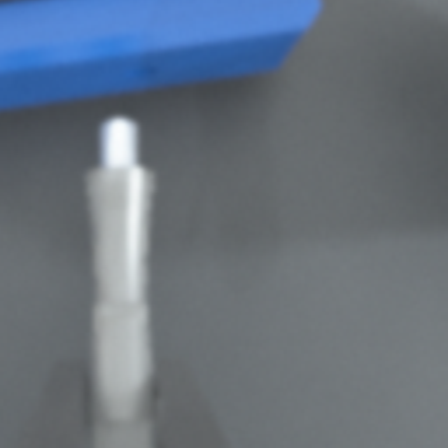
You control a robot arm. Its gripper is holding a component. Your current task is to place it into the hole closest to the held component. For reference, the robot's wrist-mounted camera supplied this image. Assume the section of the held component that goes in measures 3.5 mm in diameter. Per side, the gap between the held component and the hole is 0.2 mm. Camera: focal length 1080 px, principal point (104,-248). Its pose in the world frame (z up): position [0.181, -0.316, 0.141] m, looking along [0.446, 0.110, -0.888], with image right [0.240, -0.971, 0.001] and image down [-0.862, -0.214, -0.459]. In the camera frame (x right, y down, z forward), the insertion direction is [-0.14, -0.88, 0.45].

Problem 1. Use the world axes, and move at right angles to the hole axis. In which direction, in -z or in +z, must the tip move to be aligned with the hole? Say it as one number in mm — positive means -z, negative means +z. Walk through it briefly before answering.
Move right ≈ 3.1 mm, along [0.37, -0.93, 0.05]
Move away from the camera ≈ 5.5 mm, along [0.02, -0.04, -1.00]
z: 3.1 × 0.05 + 5.5 × -1.0 = -5.3 mm
Answer: 5.3

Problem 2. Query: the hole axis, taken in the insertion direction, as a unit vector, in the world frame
[0.93, 0.37, 0.00]

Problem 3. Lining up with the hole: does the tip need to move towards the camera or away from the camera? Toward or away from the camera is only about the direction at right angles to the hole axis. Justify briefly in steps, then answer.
Tip at (119,125), hole at (140,72)
Gap along the axis ≈ 5.9 mm
Pushed straight in, it lands at (110,66)
Its miss has a component of 9.9 px towards the camera
Scale that way ≈ 1.8 px/mm
Offset = 9.9 / 1.8 = 5.5 mm
Answer: away

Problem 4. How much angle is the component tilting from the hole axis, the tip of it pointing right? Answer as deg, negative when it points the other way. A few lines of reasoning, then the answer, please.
Tip at (119,125)
20 mm back along its center line: (121,345)
If it were straight, that would be at (149,344)
The difference has a component of 27.6 px left
At about 10.67 px/mm, that's 27.6 / 10.67 = 2.6 mm
Its back end leans asin(2.6 / 20) = 7° that way, so its tip points right
Answer: 7

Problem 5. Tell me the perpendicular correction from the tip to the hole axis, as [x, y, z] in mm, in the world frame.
[1.2, -3.1, -5.4]

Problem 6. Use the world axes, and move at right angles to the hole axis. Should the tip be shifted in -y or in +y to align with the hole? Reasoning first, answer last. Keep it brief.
Move right ≈ 3.1 mm, along [0.37, -0.93, 0.05]
Move away from the camera ≈ 5.5 mm, along [0.02, -0.04, -1.00]
y: 3.1 × -0.93 + 5.5 × -0.04 = -3.1 mm
Answer: -y

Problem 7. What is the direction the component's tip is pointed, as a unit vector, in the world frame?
[0.97, 0.24, -0.10]

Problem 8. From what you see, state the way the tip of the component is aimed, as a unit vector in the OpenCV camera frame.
[0.00, -0.84, 0.54]

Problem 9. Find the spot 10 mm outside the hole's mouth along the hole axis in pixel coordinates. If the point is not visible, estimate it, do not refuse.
(154,168)

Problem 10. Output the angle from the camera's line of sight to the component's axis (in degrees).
76°
